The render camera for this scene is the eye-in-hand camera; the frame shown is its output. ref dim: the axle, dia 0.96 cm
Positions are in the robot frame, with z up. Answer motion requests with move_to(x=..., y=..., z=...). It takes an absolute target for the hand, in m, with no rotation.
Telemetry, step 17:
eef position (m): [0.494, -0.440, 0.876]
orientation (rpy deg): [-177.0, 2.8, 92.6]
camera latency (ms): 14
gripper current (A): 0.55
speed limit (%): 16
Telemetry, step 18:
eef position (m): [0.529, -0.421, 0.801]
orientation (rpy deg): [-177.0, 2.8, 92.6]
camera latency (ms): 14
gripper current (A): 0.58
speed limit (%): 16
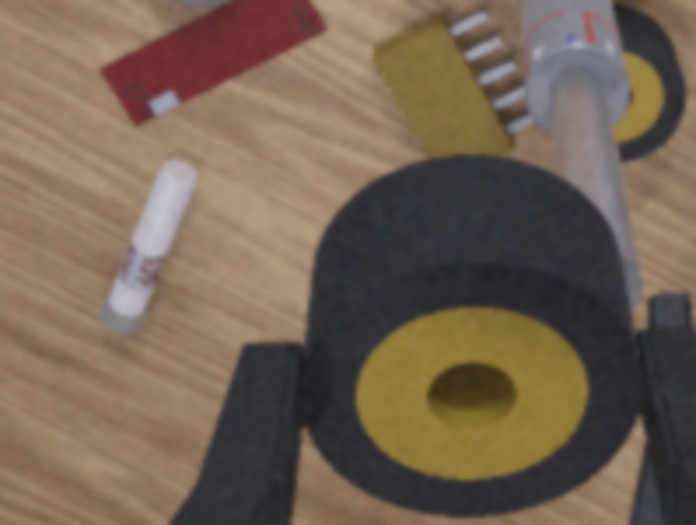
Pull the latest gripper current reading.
0.58 A

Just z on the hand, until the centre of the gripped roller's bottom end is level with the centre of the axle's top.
move_to(x=0.529, y=-0.421, z=0.797)

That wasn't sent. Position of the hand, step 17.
[0.494, -0.440, 0.876]
